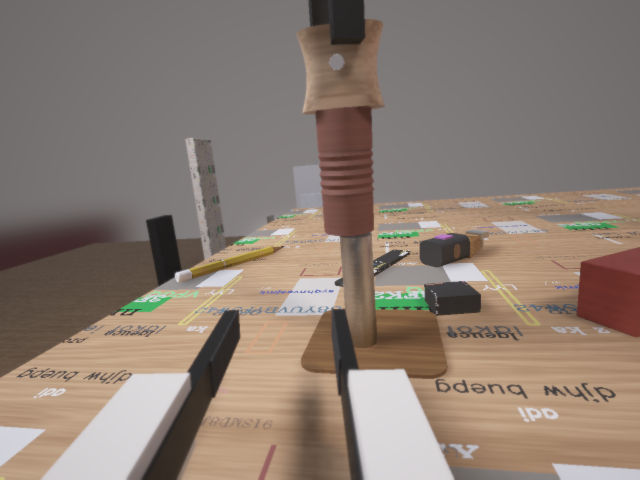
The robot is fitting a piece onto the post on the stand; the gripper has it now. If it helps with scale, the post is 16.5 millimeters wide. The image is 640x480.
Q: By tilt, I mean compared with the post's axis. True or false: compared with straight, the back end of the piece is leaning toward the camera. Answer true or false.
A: true
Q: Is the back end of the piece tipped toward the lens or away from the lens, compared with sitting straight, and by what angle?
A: Toward the lens, 3°
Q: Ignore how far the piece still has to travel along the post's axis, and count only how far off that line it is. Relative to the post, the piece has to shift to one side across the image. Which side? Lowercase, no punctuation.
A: right
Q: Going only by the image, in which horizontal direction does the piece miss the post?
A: Leftward
